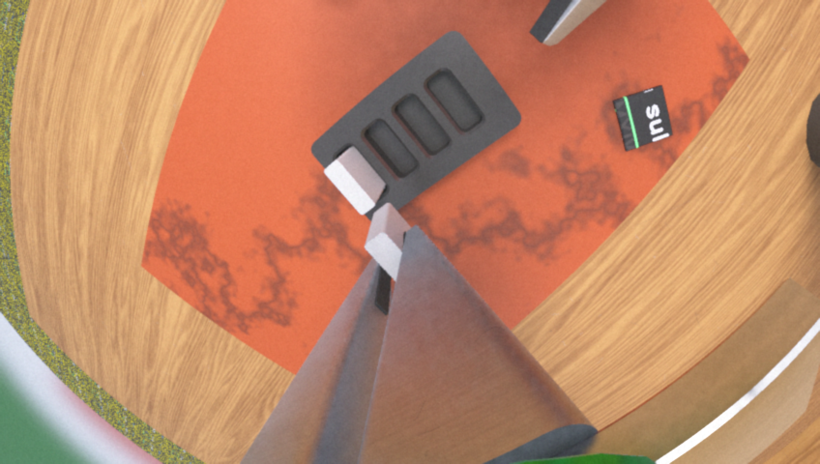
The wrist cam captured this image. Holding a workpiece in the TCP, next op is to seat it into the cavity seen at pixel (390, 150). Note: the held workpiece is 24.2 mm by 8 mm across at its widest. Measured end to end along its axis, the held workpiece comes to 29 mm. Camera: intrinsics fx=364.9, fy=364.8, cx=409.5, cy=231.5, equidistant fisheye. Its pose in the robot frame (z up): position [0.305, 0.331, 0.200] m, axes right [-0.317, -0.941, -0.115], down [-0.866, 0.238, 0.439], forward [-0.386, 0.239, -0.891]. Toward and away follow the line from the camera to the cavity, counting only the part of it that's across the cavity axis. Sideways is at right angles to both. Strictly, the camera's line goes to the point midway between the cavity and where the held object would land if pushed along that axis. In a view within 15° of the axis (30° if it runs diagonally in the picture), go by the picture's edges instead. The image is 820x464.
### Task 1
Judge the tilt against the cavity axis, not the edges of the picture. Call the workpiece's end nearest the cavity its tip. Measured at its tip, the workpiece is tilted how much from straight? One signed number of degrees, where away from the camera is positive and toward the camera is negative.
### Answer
+7°
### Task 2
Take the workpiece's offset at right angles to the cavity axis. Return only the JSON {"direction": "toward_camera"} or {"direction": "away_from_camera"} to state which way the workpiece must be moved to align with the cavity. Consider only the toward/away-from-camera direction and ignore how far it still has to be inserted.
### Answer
{"direction": "toward_camera"}
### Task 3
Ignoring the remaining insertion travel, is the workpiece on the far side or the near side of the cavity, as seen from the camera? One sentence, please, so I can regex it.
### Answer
It is on the far side.
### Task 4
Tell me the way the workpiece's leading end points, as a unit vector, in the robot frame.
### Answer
[-0.03, 0.13, -0.99]
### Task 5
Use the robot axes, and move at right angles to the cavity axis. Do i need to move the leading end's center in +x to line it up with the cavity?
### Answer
Yes
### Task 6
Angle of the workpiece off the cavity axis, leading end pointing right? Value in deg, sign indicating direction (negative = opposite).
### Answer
-4
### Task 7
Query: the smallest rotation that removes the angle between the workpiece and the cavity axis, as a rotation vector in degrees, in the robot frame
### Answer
[-8, -2, 0]
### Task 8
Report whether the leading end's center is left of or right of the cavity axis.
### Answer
Right
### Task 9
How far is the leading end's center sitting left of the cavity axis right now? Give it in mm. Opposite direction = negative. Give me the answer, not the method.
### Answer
-17.8
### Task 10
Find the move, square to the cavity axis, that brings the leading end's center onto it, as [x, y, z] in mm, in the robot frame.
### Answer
[25.3, 0.8, 0.0]
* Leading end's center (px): (401, 231)
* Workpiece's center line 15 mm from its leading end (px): (400, 248)
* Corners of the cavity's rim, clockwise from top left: (360, 134), (379, 118), (419, 167), (400, 181)
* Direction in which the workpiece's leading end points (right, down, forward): [0.00, -0.37, 0.93]
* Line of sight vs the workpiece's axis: 22°
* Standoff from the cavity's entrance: 30.5 mm
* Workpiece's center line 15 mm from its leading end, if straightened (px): (395, 250)
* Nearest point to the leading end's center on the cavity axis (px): (375, 170)
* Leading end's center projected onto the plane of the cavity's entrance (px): (410, 202)
